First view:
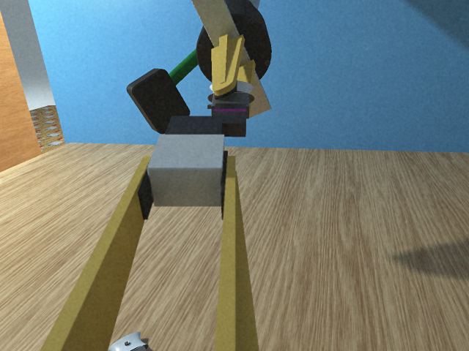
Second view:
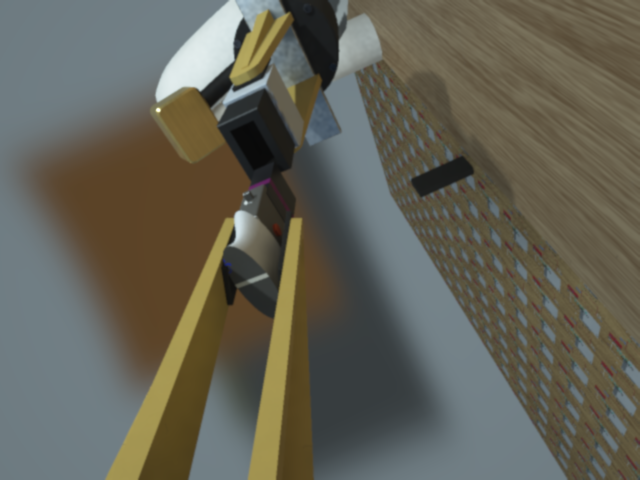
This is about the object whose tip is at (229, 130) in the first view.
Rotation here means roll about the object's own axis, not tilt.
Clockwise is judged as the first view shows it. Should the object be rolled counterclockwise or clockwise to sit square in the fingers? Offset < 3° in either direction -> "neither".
counterclockwise
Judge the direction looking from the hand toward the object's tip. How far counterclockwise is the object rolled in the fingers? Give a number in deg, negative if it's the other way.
25
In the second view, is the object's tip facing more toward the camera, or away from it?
away
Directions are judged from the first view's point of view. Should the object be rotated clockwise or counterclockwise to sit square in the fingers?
counterclockwise
